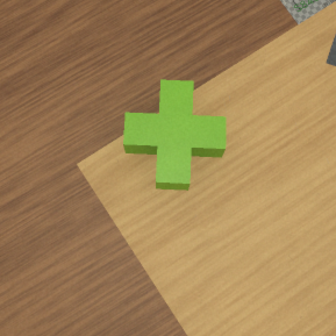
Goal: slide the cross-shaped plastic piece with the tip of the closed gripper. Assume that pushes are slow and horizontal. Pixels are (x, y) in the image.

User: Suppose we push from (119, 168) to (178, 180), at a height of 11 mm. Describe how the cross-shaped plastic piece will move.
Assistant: It slides, and turns counterclockwise by about 25° (seen from above).
